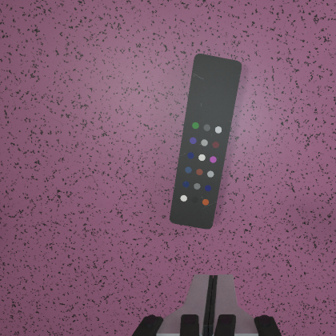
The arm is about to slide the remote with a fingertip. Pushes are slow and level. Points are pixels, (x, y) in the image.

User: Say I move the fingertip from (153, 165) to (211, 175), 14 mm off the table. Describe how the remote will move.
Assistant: It slides, and turns counterclockwise by about 30° (seen from above).

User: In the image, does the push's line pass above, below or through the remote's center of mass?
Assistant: Below it

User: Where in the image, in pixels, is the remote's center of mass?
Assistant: (204, 145)

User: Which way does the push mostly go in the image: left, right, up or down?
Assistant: right
